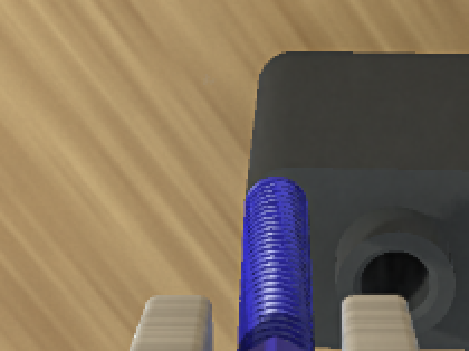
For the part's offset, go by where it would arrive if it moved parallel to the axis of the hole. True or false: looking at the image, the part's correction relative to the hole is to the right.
True
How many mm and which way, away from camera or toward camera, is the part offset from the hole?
18.7 mm toward the camera.
